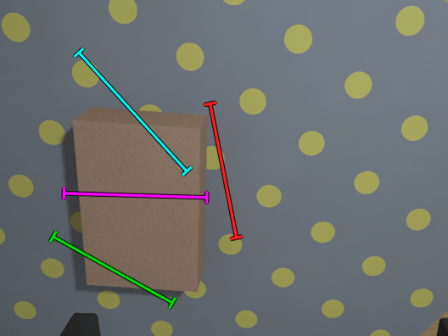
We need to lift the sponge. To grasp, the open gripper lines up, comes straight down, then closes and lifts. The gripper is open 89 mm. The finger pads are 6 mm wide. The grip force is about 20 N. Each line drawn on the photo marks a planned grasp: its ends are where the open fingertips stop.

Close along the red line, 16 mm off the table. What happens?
The fingers miss it, and close on air.
